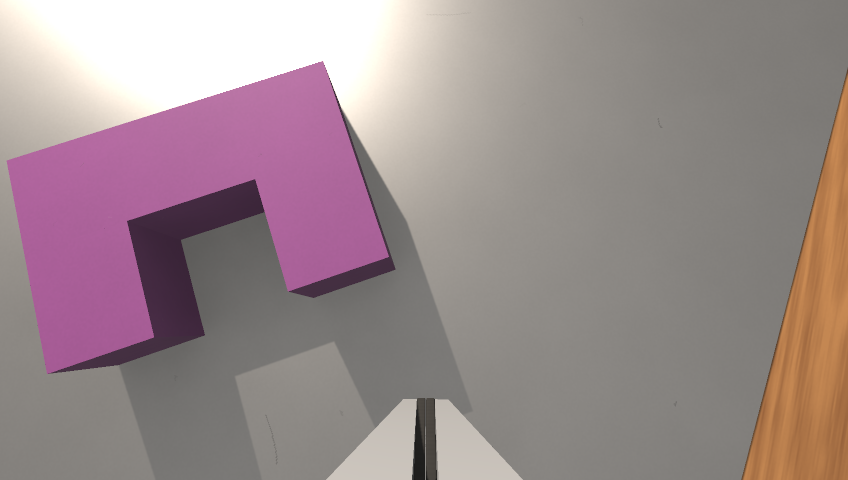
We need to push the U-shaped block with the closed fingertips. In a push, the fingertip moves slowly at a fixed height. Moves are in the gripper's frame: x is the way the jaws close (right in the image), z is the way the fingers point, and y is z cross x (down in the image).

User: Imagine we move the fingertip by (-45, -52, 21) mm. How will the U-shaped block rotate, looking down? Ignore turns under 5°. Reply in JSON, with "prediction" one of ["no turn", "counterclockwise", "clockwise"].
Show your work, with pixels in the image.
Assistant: The push goes from (425, 413) to (260, 194).
In the image, it goes mostly up.
The center of mass is at (213, 208). Projected to the push's height, it's at (203, 202).
The push's line passes right of the center of mass.
Pushing up, right of the center of mass, turns it counterclockwise.
Answer: {"prediction": "counterclockwise"}

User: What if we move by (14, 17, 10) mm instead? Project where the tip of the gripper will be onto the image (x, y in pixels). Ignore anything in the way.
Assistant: (475, 447)

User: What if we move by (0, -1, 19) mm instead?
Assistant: (426, 372)
